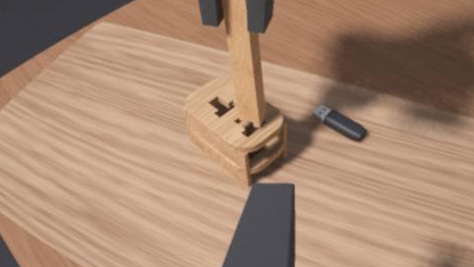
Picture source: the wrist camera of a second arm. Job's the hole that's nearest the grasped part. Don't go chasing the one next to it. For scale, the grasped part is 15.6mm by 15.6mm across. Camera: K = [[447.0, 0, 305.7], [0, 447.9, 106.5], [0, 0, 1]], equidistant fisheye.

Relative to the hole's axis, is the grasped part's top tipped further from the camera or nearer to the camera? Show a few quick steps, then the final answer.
Tip at (252, 118)
50 mm back along its center line: (244, 57)
If it were straight, that would be at (246, 58)
The difference has a component of 2.0 px further from the camera
At about 1.0 px/mm, that's 2.0 / 1.0 = 2.0 mm
Its top leans asin(2.0 / 50) = 2° that way, so its tip points nearer to the camera
Answer: Further
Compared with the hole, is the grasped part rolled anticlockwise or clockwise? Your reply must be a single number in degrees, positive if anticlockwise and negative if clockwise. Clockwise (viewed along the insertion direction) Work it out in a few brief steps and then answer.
Across its tip, its midline runs from (241, 116) to (263, 119)
Matched to the hole, that would run from (244, 113) to (260, 123)
So it's rolled about 29° anticlockwise
Answer: 29
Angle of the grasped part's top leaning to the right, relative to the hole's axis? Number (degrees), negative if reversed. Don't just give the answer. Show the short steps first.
Tip at (252, 118)
50 mm back along its center line: (244, 57)
If it were straight, that would be at (246, 58)
The difference has a component of 2.7 px to the left
At about 1.66 px/mm, that's 2.7 / 1.66 = 1.6 mm
Its top leans asin(1.6 / 50) = 2° that way, so its tip points to the right
Answer: -2
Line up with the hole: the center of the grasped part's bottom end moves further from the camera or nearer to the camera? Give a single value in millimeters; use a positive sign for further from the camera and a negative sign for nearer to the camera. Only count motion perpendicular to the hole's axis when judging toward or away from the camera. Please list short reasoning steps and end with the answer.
Tip at (252, 118), hole at (248, 123)
Gap along the axis ≈ 1.8 mm
Pushed straight in, it lands at (252, 120)
Its miss has a component of 3.0 px further from the camera
Scale that way ≈ 1.06 px/mm
Offset = 3.0 / 1.06 = 2.8 mm
Answer: -2.8
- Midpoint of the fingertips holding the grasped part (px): (237, 19)
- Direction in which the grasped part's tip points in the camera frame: [0.02, 0.75, 0.66]
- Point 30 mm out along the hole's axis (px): (244, 89)
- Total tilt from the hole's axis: 3 deg
